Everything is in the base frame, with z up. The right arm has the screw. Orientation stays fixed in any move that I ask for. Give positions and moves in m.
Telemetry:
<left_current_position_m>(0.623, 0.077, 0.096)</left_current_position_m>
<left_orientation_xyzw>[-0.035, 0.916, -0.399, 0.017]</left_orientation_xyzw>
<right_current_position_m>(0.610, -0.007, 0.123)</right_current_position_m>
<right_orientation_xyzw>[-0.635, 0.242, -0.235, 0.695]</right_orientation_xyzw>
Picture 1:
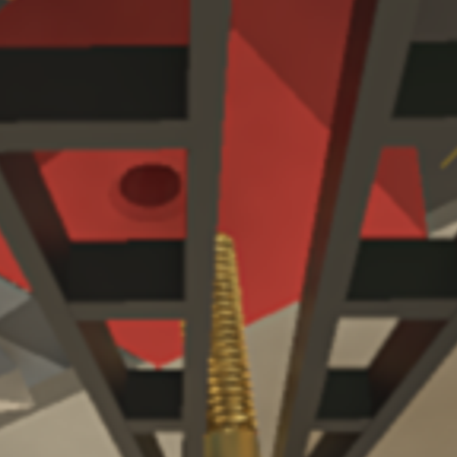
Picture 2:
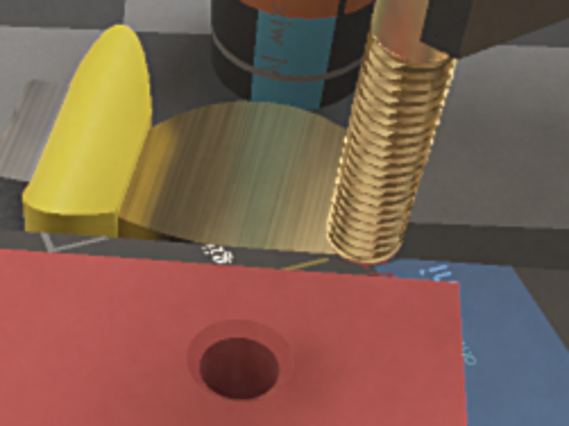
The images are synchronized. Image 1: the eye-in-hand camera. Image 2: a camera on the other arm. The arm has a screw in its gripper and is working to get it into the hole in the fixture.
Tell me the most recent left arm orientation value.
[-0.035, 0.916, -0.399, 0.017]

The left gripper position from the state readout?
(0.623, 0.077, 0.096)
